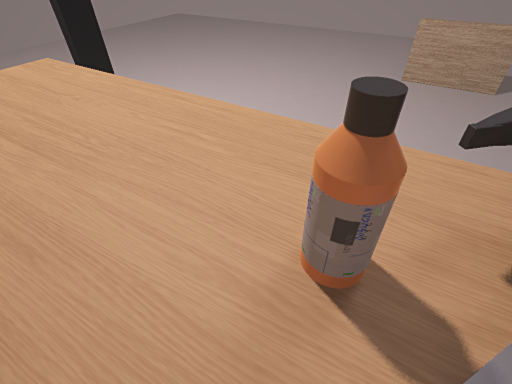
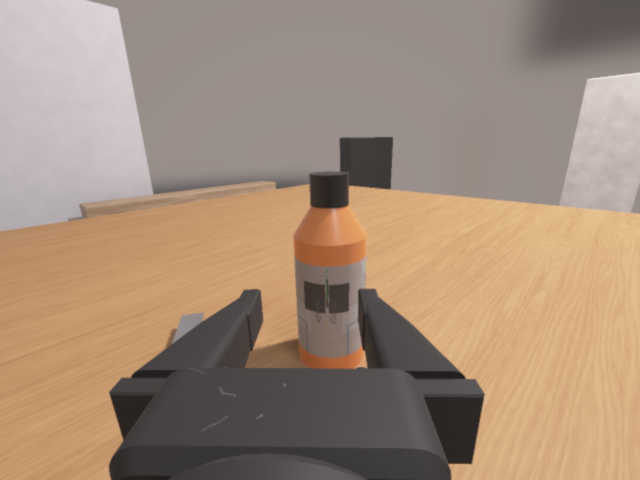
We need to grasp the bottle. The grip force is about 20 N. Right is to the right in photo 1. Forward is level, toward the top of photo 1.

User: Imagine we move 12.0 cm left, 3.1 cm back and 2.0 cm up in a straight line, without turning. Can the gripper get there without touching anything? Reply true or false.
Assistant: false
